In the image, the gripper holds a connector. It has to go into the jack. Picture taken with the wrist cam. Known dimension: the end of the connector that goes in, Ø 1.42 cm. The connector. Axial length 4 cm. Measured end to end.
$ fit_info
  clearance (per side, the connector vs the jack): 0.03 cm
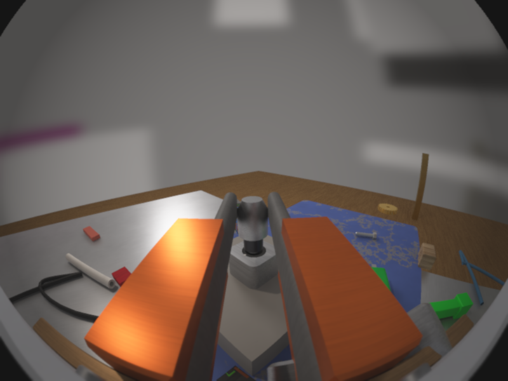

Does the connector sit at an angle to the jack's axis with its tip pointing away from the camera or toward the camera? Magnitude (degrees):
0.1° toward

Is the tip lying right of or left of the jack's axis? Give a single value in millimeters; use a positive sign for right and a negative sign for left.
-0.3

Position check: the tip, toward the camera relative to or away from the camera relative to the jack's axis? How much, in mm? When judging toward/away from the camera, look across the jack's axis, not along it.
12.4 mm toward

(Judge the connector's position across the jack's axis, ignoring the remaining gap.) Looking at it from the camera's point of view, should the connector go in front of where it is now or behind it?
behind
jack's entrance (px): (254, 250)
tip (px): (253, 249)
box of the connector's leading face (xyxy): [247, 245, 260, 253]
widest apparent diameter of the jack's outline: 18 px
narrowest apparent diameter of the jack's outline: 10 px
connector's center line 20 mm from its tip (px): (252, 225)
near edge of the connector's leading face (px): (253, 253)
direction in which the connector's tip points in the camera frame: [0.03, 0.97, 0.25]
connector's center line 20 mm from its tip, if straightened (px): (253, 225)
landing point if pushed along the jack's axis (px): (253, 259)
